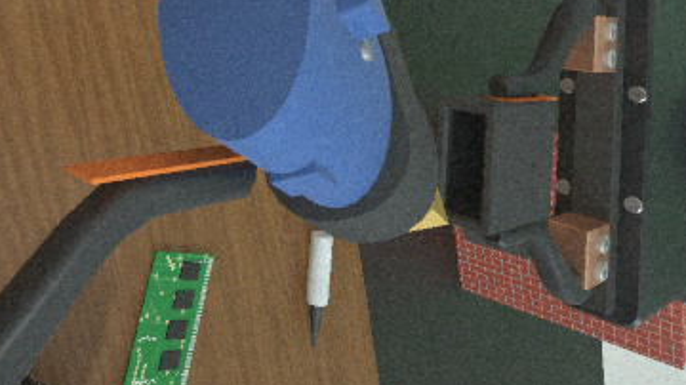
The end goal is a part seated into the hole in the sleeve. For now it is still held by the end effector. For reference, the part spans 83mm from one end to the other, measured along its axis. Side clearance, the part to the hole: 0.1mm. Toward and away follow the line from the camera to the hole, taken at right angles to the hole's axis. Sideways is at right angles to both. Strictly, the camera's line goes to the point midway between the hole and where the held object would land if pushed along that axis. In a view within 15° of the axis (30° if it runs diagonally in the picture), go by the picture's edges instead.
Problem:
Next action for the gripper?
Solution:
Swing the part's back end 18.6° toward the bottom of the picture and 21.2° to the far side, pivoting on its tip. Turn it 29.6° clockwise, as seen from its back end. Then slide it straight in.

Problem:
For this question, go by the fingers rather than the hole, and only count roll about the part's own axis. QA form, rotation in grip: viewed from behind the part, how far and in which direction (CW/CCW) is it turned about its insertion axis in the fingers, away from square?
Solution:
25.6° CCW

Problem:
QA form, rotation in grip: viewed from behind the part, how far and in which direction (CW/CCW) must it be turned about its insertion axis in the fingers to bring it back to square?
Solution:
25.6° CW

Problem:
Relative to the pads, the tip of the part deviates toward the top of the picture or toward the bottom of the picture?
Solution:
down

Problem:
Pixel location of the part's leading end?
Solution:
[413, 171]

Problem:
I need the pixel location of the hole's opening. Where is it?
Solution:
[462, 163]

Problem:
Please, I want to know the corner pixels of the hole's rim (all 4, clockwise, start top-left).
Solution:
[447, 108], [483, 115], [478, 221], [442, 209]

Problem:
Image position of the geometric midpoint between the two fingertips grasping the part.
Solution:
[251, 16]

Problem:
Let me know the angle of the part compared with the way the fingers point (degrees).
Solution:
28.0

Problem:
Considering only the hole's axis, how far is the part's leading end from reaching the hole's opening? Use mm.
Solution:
21.5 mm

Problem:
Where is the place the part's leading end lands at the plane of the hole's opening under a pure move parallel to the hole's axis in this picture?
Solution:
[462, 163]
